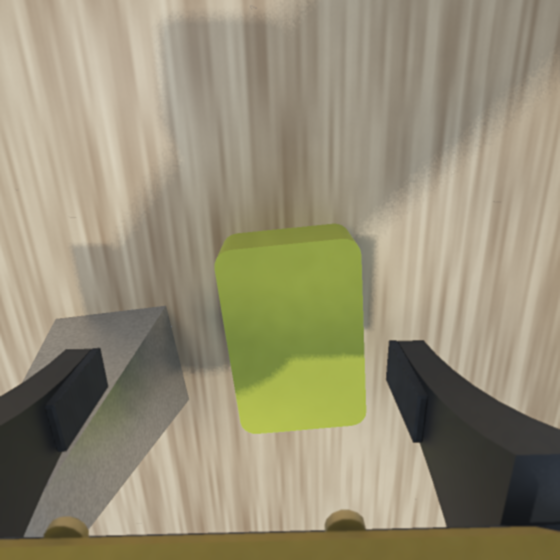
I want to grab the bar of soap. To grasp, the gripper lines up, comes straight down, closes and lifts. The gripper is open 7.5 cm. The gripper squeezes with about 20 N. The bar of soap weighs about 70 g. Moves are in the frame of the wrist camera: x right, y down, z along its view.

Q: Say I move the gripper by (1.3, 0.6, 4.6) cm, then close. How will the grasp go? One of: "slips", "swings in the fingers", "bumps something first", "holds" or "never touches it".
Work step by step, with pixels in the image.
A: Open fingertips: (191, 357) and (388, 352)
Their height above the table: 1.9 cm
Way in: clear.
The fingers overlap it by 0.3 cm from their tips.
Width at the pads: 5.0 cm
Once gripped, the pads press on it head-on.
Weight: about 70 g
Center of mass: (294, 331), 0.6 cm horizontally from the middle of where it's gripped
The pads can hold that.
Answer: holds

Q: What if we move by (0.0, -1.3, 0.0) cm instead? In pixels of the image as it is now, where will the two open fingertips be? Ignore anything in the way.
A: (105, 317) and (386, 310)

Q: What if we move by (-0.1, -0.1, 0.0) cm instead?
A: (100, 361) and (381, 354)

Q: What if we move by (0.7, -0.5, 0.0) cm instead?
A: (133, 347) and (414, 340)

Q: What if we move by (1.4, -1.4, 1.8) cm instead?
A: (174, 310) and (415, 303)

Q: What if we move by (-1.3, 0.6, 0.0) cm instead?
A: (57, 389) and (338, 382)
